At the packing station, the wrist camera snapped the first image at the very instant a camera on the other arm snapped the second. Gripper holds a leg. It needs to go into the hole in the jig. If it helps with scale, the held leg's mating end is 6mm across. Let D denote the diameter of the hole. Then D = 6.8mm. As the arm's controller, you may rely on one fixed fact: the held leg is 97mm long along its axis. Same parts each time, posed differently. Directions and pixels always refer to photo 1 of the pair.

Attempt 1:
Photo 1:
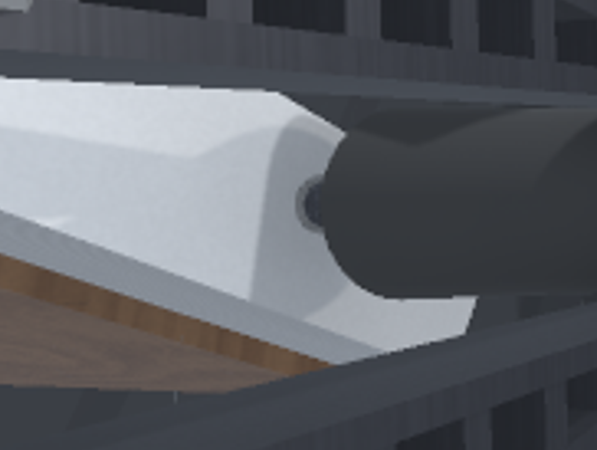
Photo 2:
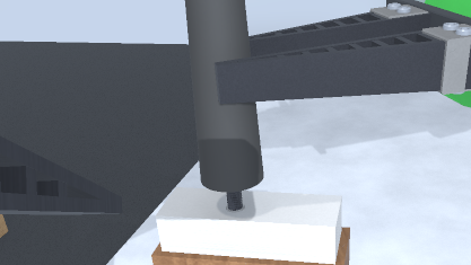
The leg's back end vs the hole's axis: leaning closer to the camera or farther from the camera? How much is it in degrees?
0°
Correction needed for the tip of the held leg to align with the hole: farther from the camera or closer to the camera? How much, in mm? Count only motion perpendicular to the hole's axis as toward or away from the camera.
0.0 mm
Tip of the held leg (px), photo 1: [324, 204]
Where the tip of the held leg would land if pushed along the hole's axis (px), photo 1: [323, 204]

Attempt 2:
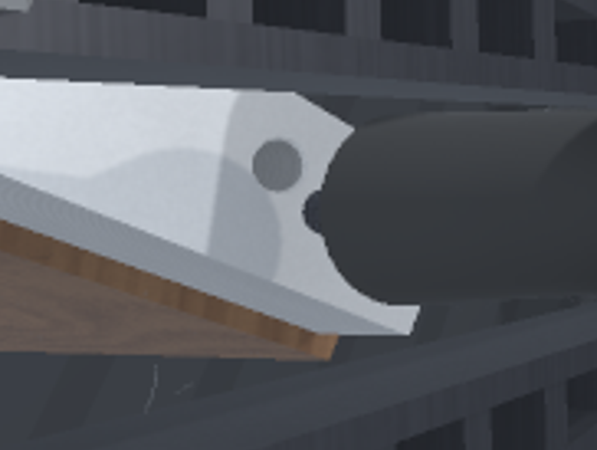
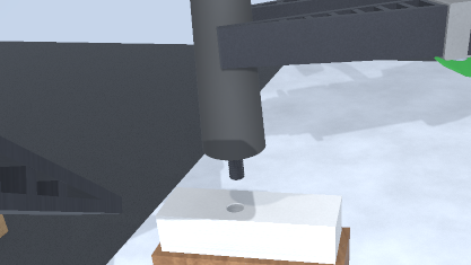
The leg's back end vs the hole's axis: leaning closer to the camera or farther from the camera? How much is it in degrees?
0°
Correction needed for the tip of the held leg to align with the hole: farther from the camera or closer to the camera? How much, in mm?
Farther, 2.8 mm
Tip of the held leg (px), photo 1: [322, 211]
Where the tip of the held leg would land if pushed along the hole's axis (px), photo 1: [259, 212]

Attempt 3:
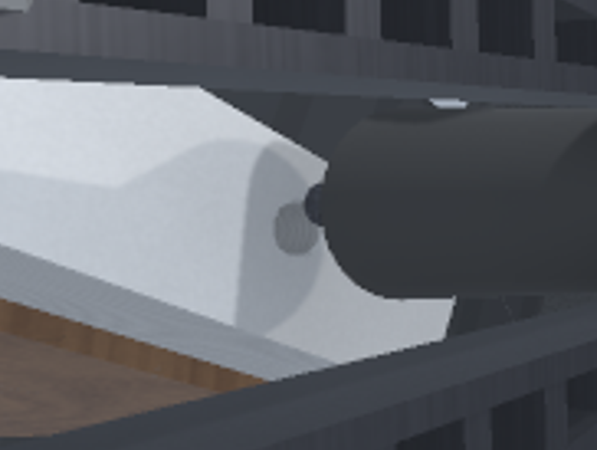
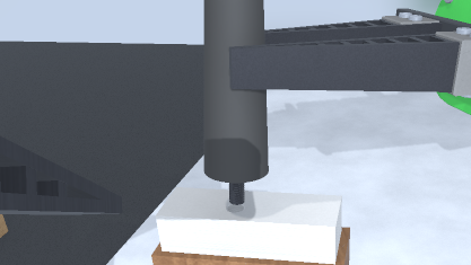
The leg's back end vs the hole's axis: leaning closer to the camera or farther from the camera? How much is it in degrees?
Closer, 5°
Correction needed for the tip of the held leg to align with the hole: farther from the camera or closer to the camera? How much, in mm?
Farther, 0.3 mm
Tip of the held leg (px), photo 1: [324, 204]
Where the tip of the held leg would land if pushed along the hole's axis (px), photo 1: [296, 206]

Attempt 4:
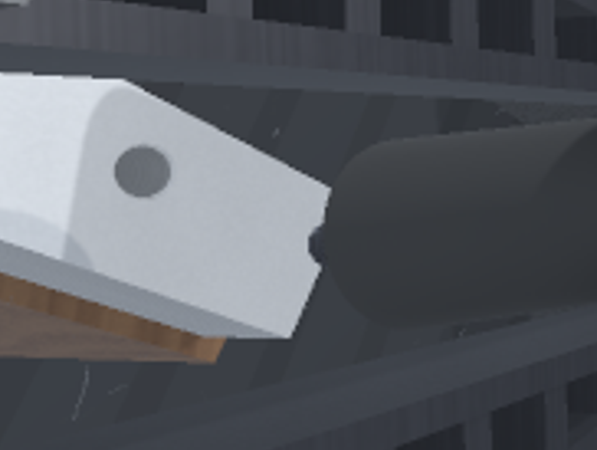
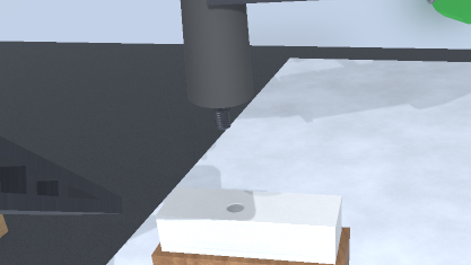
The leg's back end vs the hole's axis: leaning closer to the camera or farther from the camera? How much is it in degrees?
0°
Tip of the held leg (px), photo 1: [328, 245]
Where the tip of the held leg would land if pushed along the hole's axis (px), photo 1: [145, 245]
